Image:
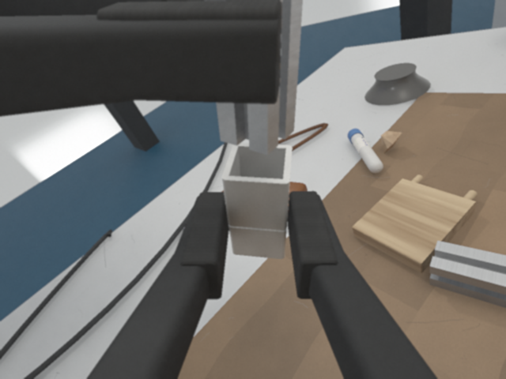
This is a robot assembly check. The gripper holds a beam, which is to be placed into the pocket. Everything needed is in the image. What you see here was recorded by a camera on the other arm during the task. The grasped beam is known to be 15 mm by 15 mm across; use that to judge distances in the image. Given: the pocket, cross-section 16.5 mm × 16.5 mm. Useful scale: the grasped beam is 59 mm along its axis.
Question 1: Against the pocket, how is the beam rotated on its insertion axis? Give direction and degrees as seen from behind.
Clockwise 25°
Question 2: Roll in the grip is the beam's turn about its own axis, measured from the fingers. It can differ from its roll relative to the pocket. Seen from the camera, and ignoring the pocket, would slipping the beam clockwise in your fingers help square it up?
No
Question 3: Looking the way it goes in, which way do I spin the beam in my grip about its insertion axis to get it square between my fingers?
Counterclockwise
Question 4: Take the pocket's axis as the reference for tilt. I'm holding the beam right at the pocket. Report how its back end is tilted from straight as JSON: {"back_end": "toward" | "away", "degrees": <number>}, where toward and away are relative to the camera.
{"back_end": "away", "degrees": 3}
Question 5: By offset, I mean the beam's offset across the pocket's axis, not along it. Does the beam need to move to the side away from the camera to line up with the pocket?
Yes
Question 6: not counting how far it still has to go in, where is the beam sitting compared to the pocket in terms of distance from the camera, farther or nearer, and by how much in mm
nearer, 4 mm
